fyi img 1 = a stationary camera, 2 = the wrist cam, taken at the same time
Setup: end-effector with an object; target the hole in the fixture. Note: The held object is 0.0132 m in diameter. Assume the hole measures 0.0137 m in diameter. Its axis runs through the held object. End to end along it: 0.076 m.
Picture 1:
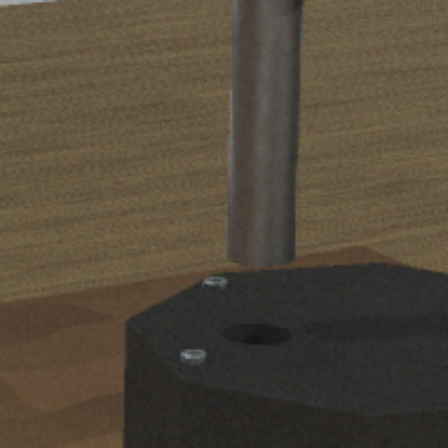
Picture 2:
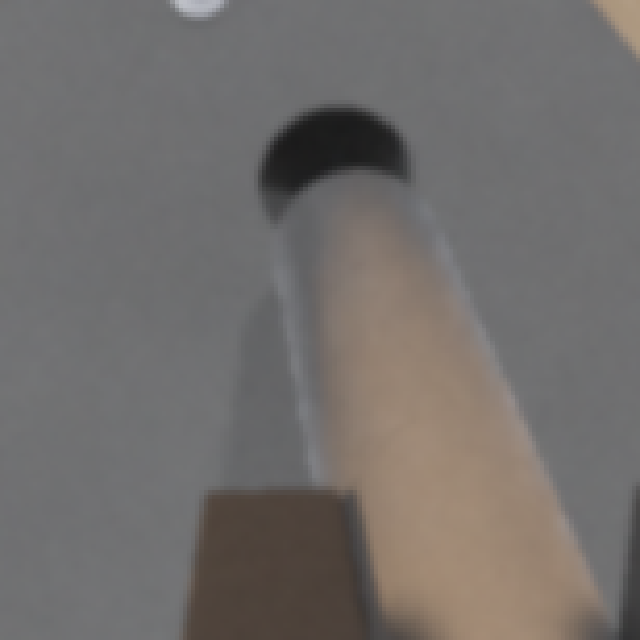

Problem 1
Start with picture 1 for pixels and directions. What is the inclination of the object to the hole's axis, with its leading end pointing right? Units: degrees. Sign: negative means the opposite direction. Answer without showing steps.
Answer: 0.0

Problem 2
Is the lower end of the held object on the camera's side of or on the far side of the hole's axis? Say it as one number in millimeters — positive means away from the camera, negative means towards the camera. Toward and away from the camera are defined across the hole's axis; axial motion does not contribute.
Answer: 0.1

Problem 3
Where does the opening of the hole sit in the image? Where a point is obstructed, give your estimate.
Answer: (257, 334)

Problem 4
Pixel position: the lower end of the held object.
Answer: (260, 257)

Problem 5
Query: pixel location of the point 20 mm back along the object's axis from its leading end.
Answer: (263, 155)

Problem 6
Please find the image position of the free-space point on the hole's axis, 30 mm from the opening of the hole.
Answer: (261, 183)

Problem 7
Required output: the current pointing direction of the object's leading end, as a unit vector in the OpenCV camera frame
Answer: [-0.02, 0.97, 0.22]

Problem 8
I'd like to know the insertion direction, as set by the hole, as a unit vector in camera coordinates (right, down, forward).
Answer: [-0.02, 0.97, 0.22]

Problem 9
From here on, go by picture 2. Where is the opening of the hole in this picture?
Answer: (336, 180)

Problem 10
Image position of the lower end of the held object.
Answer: (356, 250)

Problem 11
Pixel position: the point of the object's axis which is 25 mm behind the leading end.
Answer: (401, 396)

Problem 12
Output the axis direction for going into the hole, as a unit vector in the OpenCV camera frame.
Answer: [-0.04, -0.39, 0.92]

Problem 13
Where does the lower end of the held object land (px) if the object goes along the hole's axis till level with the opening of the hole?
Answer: (336, 182)

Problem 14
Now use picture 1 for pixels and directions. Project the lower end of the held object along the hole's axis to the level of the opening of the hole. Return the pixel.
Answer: (258, 334)

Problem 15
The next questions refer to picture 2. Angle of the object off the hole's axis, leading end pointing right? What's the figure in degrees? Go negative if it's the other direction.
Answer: 0.0

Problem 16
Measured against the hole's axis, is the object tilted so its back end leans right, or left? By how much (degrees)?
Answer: 0.0°
